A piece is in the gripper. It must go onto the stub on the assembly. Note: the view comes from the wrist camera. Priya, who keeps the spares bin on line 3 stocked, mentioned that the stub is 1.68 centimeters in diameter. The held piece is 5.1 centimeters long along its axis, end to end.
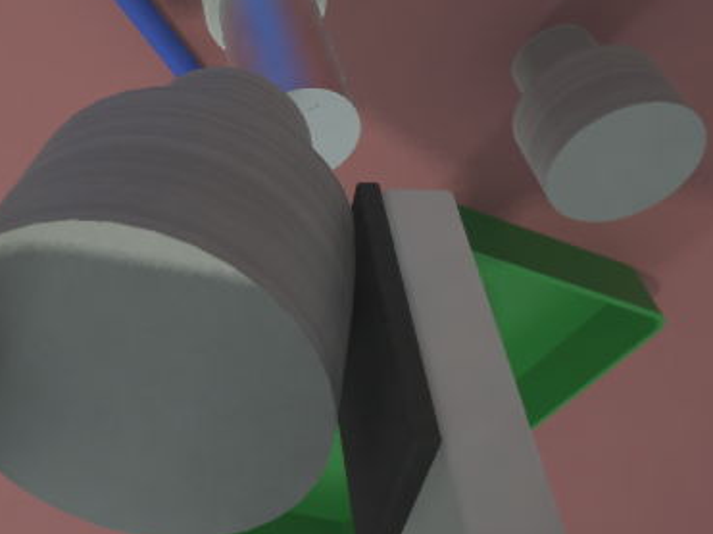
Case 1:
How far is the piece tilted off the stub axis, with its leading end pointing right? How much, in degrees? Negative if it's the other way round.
15
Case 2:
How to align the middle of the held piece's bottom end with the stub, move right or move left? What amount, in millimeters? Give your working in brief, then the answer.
Leading end at (225, 147), stub at (302, 136)
Gap along the axis ≈ 6.3 mm
Pushed straight on, it lands at (220, 120)
Its miss has a component of 76.2 px left
Scale that way ≈ 7.0 px/mm
Offset = 76.2 / 7.0 = 10.9 mm
So: right, 10.9 mm
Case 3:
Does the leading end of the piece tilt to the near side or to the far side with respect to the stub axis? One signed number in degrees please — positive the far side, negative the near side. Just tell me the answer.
14
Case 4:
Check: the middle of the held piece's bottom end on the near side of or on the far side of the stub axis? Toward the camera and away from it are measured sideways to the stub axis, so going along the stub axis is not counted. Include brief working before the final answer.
Leading end at (225, 147), stub at (302, 136)
Gap along the axis ≈ 6.3 mm
Pushed straight on, it lands at (220, 120)
Its miss has a component of 35.9 px to the near side
Scale that way ≈ 5.5 px/mm
Offset = 35.9 / 5.5 = 6.5 mm
So: near side
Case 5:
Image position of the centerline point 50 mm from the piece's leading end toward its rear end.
(122, 394)
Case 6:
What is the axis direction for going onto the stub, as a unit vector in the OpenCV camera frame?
[-0.05, -0.71, 0.70]
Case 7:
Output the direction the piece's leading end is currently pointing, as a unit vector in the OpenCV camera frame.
[0.26, -0.57, 0.78]
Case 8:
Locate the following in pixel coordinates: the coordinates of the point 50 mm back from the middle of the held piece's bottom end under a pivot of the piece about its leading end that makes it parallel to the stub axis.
(282, 459)
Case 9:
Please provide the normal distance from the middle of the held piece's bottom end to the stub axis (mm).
12.7 mm
